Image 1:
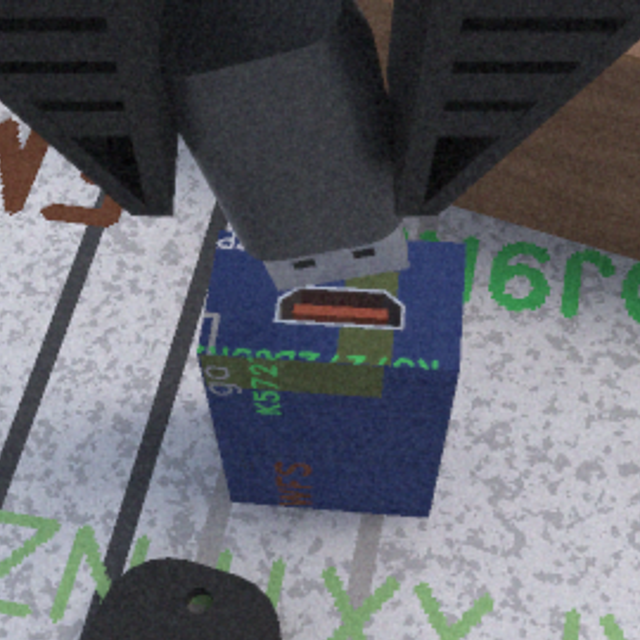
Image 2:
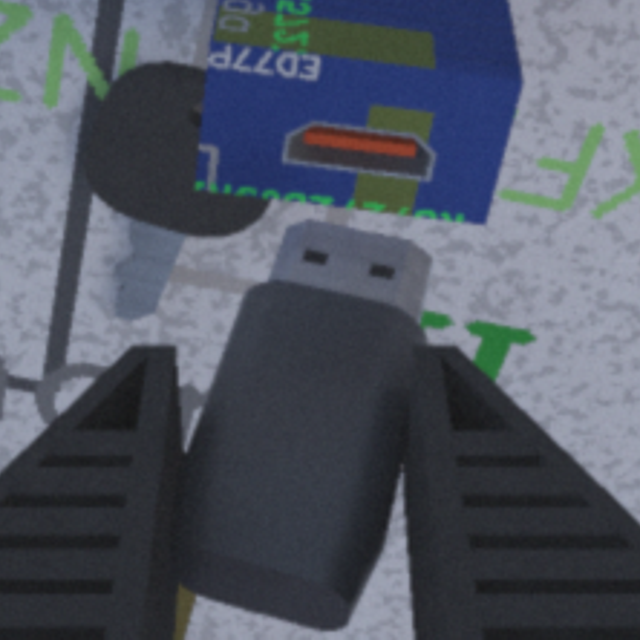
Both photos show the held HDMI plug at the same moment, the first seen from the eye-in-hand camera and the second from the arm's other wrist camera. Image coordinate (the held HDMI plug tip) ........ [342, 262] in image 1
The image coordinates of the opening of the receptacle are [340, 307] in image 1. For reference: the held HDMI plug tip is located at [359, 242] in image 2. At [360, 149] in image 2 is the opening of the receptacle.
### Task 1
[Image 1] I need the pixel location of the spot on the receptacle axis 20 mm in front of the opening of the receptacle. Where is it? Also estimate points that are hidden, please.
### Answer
[341, 171]
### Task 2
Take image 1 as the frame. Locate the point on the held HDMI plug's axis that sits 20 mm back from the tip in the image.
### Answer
[292, 133]
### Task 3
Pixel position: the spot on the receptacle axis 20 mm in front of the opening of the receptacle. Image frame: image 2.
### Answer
[358, 297]
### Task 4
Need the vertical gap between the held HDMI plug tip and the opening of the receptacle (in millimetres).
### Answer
10.4
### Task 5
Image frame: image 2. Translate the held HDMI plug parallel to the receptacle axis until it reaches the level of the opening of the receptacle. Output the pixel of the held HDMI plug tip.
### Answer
[360, 170]
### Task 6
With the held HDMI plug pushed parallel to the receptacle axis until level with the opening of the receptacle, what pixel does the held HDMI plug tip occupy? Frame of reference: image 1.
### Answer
[341, 325]
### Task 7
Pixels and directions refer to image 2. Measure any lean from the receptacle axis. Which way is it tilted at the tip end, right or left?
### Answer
right
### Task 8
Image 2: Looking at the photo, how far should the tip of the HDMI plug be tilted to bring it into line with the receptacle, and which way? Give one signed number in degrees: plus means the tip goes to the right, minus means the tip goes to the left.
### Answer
-13°
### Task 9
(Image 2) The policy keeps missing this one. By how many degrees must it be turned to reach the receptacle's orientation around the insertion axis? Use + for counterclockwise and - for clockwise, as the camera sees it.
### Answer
-7°
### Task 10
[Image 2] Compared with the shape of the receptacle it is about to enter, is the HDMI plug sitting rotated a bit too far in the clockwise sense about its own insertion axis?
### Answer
No
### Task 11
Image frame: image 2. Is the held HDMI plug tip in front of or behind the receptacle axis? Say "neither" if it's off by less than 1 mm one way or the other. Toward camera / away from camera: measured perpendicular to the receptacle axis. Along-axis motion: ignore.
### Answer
behind
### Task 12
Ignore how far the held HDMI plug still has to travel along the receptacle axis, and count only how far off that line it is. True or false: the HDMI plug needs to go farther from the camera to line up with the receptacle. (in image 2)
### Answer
False
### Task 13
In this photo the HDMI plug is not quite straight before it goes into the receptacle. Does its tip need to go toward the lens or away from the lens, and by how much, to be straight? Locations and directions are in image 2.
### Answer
Away from the lens, 9°
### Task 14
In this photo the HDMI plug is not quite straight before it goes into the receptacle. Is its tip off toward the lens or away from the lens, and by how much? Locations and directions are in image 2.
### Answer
Toward the lens, 9°
